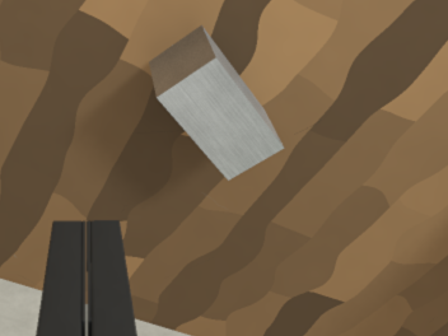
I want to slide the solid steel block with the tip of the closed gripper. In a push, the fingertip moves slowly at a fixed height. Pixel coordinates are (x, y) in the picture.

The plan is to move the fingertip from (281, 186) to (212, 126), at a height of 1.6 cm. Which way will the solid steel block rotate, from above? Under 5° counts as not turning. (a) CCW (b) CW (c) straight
b
